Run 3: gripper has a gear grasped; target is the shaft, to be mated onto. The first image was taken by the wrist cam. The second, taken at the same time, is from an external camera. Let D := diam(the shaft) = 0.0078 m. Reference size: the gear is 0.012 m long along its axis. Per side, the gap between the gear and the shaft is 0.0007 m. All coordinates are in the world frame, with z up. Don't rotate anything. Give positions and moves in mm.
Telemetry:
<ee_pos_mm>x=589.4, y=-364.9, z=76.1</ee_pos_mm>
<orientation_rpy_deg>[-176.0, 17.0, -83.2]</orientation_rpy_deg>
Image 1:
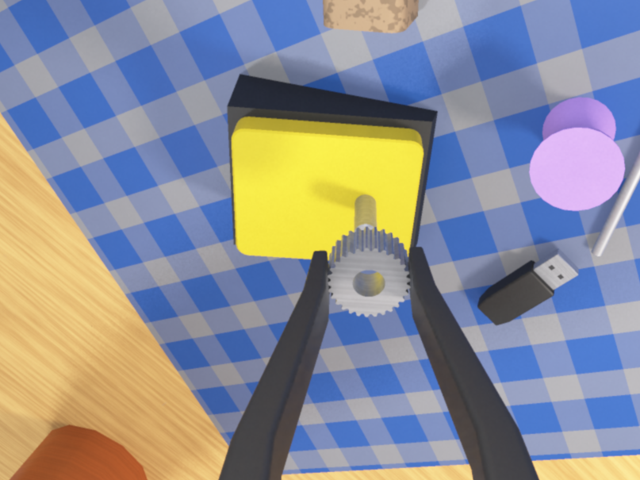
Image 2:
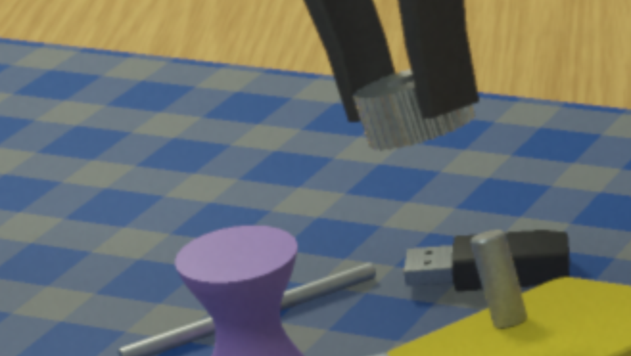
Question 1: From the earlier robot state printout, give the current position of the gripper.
x=589.4, y=-364.9, z=76.1
